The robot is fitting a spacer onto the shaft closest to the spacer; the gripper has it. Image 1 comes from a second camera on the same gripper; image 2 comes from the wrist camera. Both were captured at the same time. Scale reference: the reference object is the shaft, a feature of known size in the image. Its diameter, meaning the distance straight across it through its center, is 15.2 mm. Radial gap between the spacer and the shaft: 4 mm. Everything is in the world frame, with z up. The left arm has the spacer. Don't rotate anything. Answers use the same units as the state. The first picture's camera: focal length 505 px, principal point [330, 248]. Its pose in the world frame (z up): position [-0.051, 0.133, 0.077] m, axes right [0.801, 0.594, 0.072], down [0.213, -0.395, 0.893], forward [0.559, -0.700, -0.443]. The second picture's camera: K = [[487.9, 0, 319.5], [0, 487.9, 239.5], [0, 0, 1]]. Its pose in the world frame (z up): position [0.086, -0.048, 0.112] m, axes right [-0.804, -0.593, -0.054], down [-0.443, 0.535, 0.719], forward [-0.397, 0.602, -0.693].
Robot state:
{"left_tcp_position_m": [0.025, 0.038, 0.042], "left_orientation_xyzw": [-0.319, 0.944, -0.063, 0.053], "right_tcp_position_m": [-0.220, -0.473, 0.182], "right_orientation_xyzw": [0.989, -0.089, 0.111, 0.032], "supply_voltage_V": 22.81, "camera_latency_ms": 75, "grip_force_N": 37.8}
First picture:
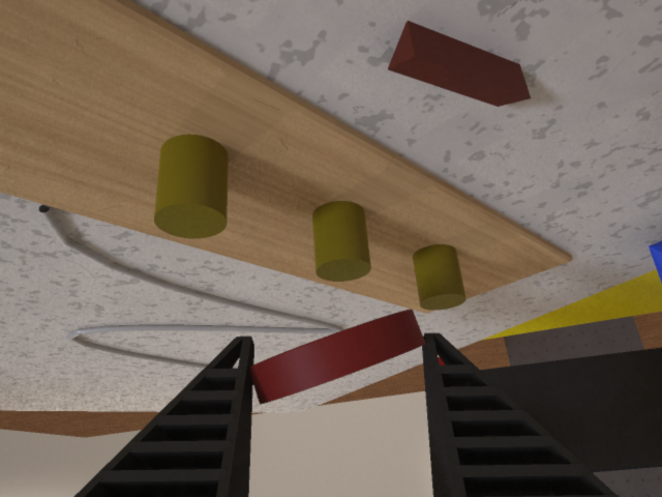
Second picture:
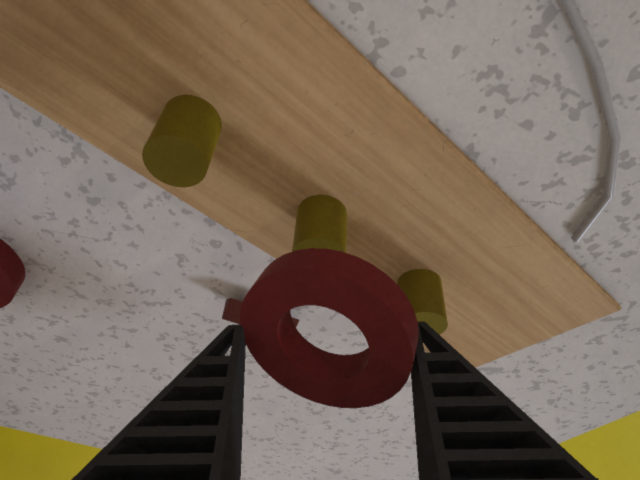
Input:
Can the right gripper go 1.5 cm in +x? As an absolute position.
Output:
[-0.205, -0.473, 0.182]
